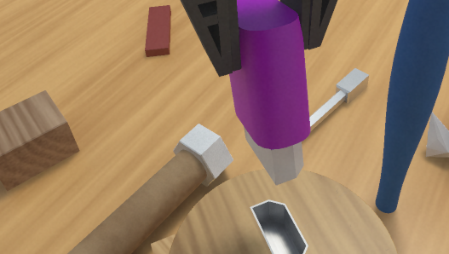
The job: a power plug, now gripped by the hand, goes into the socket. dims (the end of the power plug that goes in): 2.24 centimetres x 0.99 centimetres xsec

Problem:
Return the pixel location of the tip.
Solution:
(275, 155)
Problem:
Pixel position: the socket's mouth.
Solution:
(280, 230)
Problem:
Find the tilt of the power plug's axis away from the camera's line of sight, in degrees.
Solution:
51 degrees
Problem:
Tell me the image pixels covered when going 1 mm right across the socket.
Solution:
3.1
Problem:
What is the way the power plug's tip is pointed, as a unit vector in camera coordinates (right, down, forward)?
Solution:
[0.13, 0.89, 0.43]
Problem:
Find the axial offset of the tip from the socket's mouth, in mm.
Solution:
35.1 mm
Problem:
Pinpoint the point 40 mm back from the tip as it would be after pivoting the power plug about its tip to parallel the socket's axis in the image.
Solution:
(273, 44)
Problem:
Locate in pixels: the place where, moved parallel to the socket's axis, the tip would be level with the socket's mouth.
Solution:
(277, 223)
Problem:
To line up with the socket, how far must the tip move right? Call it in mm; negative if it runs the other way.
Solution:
+1.0
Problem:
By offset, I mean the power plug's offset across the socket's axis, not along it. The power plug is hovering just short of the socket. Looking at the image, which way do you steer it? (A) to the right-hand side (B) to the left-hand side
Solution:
A
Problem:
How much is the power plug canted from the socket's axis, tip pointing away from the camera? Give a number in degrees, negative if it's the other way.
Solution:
-12
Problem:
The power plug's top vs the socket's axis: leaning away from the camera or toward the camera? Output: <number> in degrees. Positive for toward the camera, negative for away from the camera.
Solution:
-12
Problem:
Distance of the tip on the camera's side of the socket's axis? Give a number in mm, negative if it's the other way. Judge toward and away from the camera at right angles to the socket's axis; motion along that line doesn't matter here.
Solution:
-2.6
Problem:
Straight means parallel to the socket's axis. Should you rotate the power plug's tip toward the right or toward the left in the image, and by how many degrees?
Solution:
Toward the left, 5°
